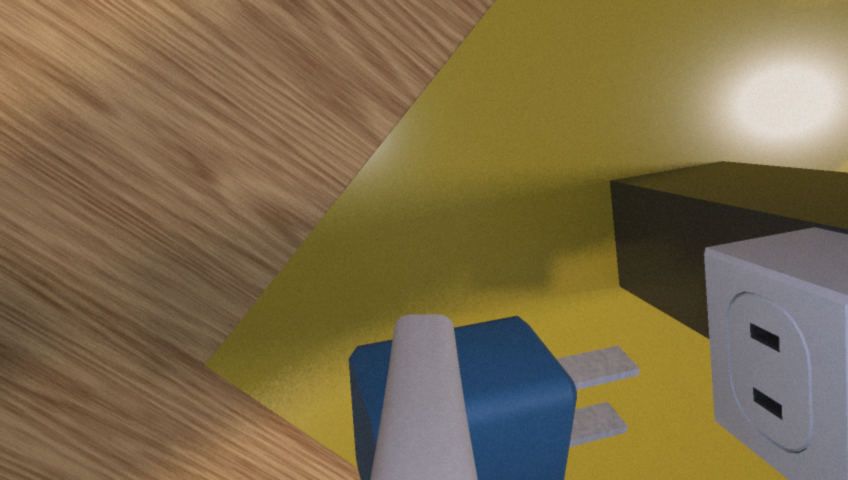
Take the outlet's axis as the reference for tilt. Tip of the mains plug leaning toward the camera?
No

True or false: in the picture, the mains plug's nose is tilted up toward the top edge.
True

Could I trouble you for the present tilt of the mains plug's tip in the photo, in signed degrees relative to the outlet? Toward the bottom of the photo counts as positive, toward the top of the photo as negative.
-2°

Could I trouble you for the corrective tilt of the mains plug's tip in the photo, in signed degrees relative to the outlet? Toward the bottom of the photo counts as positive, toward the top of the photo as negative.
+2°

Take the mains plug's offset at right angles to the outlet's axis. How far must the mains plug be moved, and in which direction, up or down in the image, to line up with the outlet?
1.8 mm down

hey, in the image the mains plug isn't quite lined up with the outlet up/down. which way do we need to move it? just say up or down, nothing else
down

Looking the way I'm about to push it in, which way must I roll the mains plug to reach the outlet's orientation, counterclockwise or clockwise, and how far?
Counterclockwise, 18°.

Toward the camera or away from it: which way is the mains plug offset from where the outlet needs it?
Toward
